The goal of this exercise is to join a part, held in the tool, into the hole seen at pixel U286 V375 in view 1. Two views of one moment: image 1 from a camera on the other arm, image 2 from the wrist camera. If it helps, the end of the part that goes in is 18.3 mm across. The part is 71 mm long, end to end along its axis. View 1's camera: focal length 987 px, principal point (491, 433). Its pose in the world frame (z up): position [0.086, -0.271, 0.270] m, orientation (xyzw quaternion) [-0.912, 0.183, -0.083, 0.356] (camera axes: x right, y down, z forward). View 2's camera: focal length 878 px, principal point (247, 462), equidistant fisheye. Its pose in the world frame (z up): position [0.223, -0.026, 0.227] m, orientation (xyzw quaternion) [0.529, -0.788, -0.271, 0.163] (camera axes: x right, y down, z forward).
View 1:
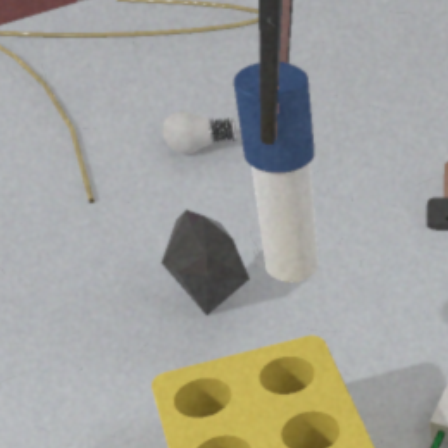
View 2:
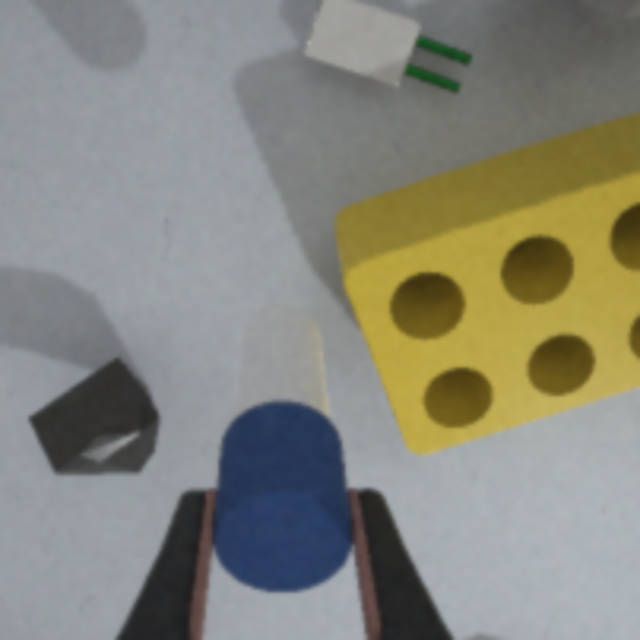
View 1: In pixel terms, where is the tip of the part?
(292, 269)

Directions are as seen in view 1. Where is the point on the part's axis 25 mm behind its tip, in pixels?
(285, 208)

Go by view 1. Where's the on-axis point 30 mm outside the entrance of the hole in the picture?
(274, 306)

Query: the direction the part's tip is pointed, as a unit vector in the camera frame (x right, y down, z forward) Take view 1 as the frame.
[-0.06, 0.68, 0.73]

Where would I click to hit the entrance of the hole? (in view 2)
(427, 306)

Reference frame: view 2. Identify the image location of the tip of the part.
(279, 338)

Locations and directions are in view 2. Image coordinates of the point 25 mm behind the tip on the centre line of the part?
(280, 394)

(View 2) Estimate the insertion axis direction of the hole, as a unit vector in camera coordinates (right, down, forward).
[0.03, -0.60, 0.80]

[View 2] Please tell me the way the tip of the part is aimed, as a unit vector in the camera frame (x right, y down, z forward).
[0.02, -0.57, 0.82]

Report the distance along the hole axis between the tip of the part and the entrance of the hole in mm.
17 mm

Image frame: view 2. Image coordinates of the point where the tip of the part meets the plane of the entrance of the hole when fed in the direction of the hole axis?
(279, 304)

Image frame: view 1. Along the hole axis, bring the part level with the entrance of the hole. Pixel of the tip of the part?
(298, 306)

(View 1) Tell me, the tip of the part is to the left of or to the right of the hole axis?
right

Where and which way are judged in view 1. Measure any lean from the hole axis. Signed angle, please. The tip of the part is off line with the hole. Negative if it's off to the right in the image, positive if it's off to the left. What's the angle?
2°

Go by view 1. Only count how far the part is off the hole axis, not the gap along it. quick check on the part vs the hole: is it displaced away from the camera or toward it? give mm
away from the camera, 35 mm
